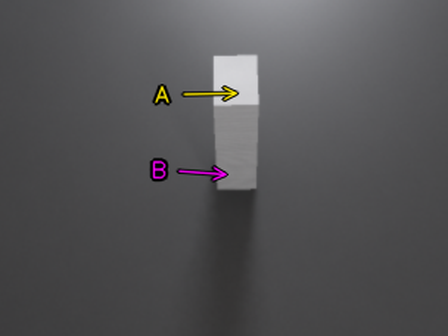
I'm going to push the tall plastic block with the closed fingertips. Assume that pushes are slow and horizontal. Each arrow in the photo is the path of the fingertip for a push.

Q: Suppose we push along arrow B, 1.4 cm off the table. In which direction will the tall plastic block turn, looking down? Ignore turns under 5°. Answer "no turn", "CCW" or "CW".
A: CCW
